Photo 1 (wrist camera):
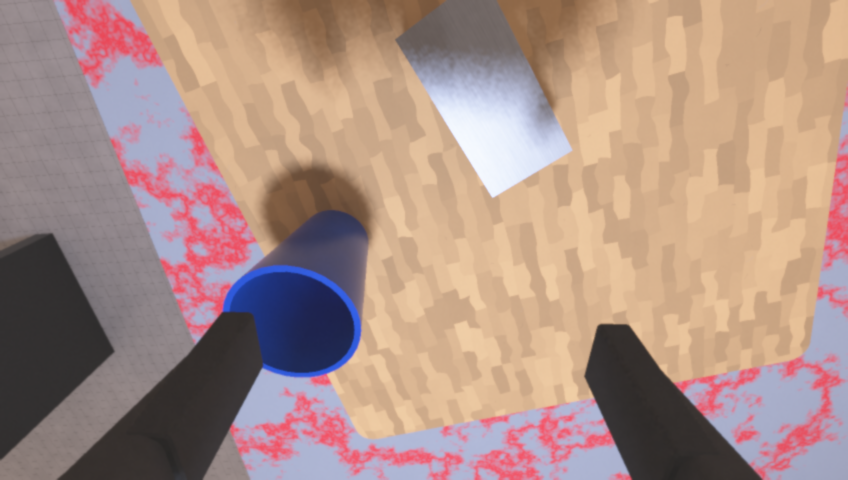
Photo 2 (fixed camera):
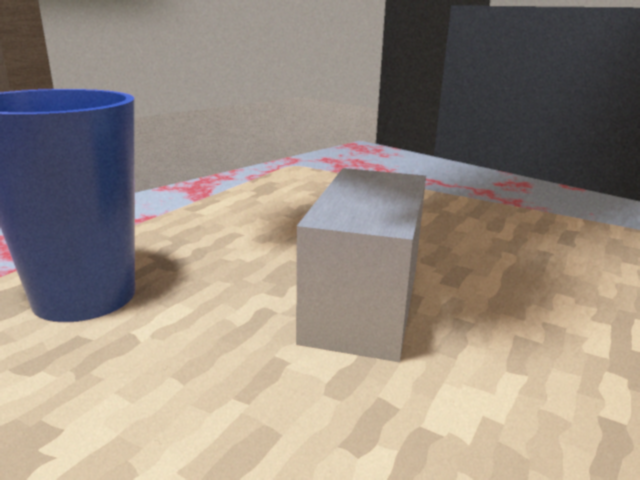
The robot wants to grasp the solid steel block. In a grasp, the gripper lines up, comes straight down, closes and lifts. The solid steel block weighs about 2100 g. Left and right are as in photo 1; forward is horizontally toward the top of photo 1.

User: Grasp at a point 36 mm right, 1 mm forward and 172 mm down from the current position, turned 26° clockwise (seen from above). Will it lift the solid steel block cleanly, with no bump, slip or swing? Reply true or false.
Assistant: false
